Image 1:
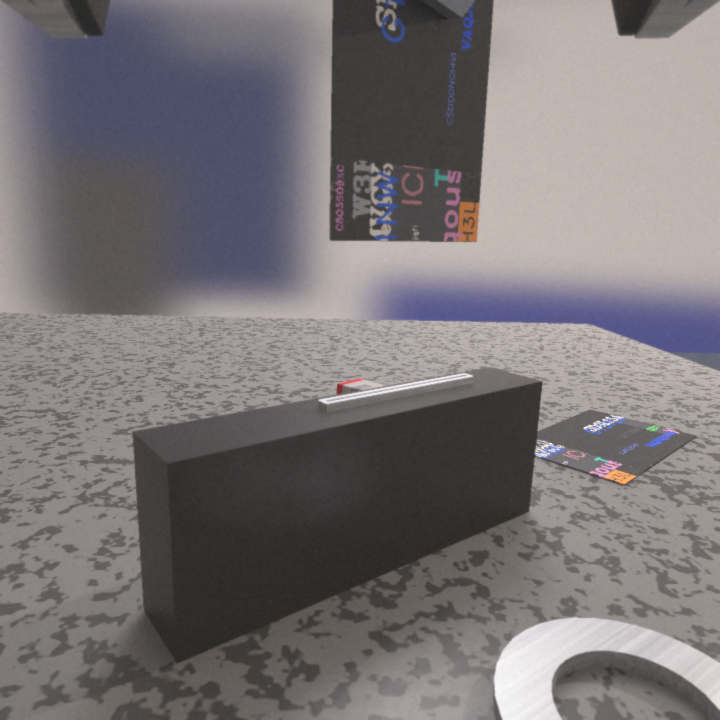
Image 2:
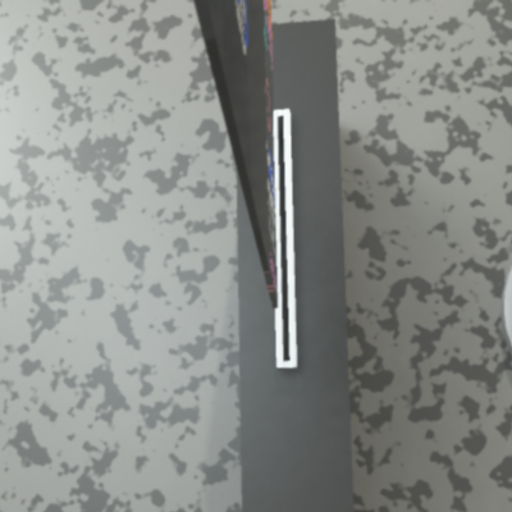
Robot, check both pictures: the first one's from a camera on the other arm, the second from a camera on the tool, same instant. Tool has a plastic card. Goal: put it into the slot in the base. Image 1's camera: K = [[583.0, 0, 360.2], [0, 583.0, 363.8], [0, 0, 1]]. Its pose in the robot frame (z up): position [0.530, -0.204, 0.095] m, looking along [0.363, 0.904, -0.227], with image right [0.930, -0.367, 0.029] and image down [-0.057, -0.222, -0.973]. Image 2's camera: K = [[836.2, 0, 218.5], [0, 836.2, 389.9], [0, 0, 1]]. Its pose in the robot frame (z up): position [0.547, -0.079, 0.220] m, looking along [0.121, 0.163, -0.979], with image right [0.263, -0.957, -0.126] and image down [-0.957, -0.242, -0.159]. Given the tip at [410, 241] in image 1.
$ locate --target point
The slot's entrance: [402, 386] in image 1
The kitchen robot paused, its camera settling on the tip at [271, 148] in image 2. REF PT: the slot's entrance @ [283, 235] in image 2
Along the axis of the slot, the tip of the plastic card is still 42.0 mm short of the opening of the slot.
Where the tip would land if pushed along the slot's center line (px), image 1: [403, 387]
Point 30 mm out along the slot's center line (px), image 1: [407, 284]
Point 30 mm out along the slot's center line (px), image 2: [274, 177]
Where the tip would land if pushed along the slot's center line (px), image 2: [284, 235]
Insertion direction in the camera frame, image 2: [0.13, 0.16, 0.98]
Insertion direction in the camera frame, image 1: [-0.03, 0.97, 0.23]
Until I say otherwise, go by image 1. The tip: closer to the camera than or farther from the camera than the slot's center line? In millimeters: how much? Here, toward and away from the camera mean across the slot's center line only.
0 mm
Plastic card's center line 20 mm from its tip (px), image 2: [262, 85]
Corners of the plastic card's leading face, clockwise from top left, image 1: [333, 240], [471, 242], [473, 242], [335, 240]
